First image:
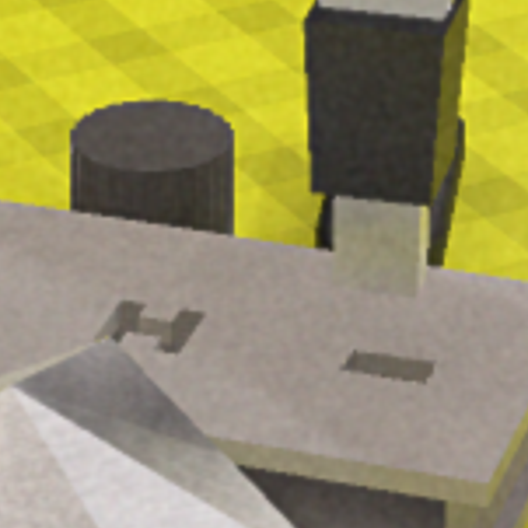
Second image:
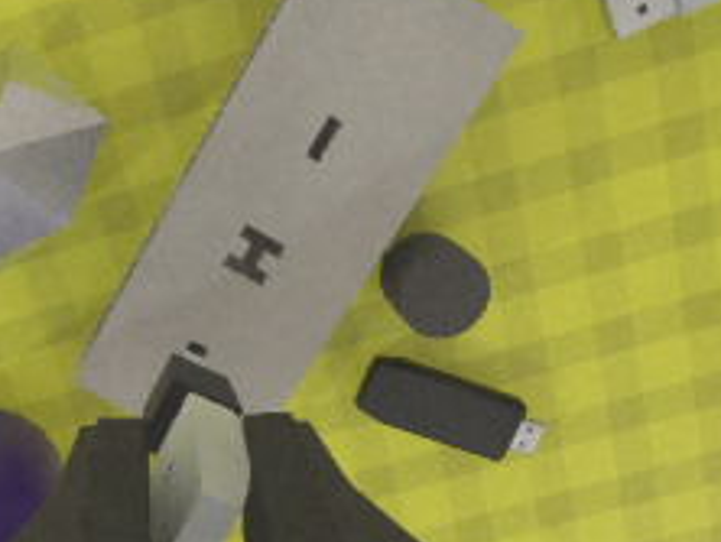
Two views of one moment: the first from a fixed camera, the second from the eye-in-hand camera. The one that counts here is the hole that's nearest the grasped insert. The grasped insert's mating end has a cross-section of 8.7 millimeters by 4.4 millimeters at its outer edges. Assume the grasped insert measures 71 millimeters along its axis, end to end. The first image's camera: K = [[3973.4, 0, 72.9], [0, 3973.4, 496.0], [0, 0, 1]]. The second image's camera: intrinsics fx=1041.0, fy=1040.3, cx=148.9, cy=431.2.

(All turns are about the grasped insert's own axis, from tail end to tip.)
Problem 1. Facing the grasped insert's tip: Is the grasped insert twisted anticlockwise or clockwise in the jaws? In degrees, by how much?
Anticlockwise, 27 degrees
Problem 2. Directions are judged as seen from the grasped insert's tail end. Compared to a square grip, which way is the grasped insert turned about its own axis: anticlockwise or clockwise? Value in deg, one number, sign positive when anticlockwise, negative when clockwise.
-27
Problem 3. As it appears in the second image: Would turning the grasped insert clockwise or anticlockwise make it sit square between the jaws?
Anticlockwise
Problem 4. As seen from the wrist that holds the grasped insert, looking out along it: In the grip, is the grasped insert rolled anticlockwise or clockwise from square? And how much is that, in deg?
Clockwise, 27 degrees
